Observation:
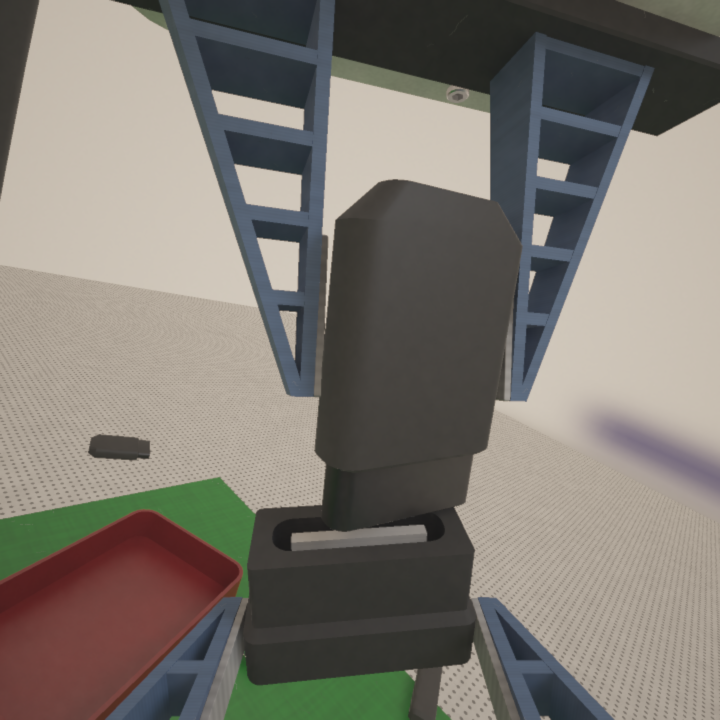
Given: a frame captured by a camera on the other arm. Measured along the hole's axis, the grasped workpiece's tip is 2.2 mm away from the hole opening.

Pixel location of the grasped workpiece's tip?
[397, 507]
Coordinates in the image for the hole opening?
[359, 529]
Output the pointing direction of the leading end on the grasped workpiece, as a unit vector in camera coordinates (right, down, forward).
[-0.11, 0.97, 0.20]
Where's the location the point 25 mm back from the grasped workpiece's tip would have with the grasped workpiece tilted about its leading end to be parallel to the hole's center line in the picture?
[404, 374]
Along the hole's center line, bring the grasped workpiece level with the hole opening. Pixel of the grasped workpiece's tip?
[397, 517]
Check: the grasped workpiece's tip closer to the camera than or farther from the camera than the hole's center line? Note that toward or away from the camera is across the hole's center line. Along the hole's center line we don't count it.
Farther
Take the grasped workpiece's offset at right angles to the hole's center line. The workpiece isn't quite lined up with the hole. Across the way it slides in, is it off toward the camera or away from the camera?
away
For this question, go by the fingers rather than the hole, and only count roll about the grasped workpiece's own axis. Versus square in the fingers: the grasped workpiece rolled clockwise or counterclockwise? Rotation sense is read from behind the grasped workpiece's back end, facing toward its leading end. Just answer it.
Counterclockwise
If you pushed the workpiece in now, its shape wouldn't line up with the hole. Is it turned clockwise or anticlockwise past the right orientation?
It's turned anticlockwise past it.
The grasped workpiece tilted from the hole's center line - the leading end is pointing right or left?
Left
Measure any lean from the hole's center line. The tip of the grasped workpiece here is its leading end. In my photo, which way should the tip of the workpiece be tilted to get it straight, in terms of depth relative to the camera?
Away from the camera
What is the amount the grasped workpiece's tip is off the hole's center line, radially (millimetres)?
7
